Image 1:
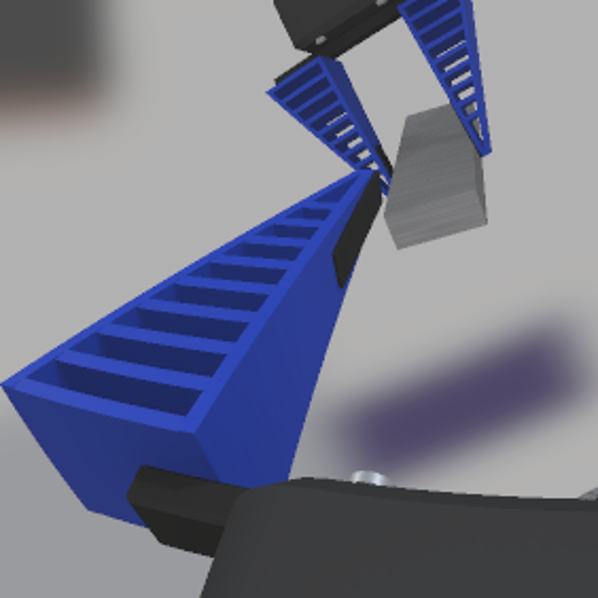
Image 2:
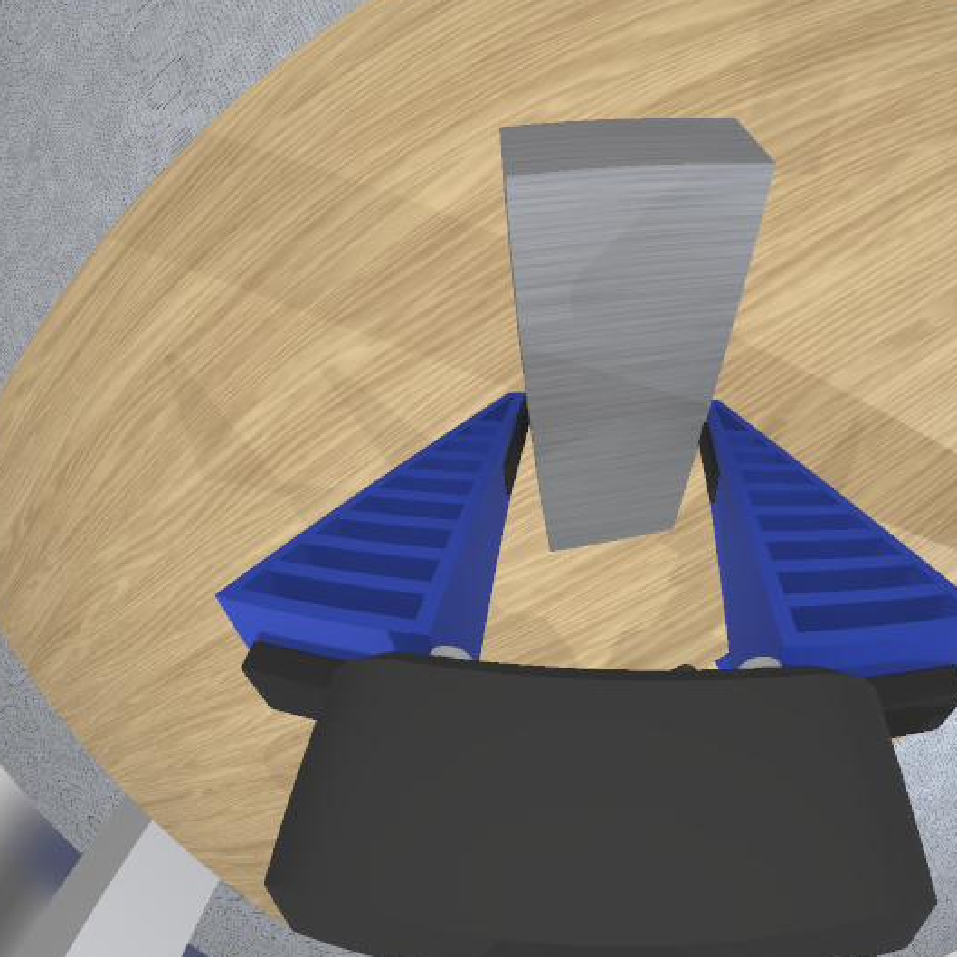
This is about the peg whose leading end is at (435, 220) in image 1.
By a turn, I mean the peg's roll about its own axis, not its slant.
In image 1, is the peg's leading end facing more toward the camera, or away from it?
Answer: toward

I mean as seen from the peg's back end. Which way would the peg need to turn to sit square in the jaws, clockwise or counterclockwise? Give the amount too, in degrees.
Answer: clockwise, 14.2°

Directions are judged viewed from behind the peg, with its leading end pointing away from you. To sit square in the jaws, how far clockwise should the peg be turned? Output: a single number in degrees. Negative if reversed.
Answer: +14.2
